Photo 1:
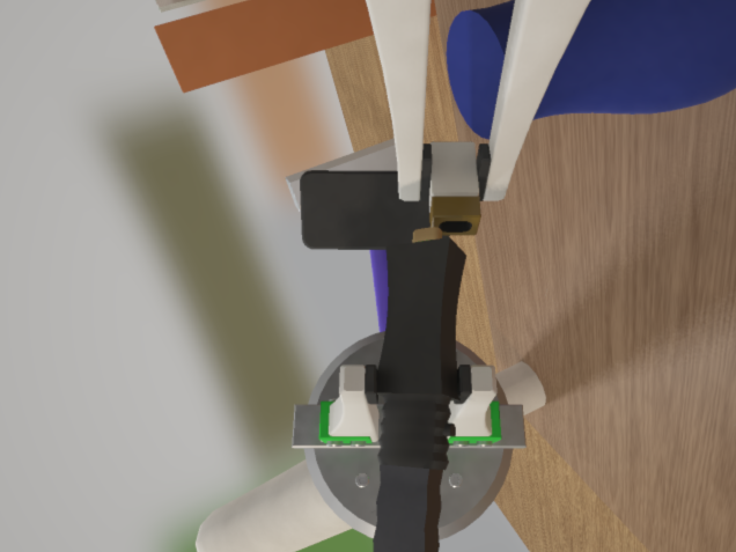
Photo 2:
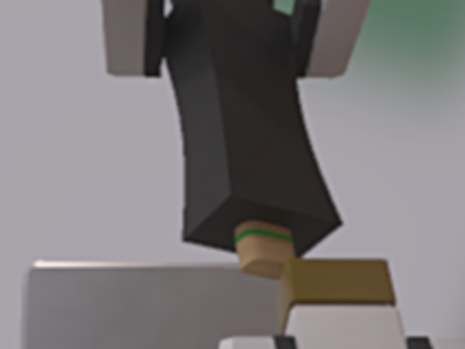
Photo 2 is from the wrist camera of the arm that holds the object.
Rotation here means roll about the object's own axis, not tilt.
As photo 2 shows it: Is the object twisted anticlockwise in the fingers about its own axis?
No
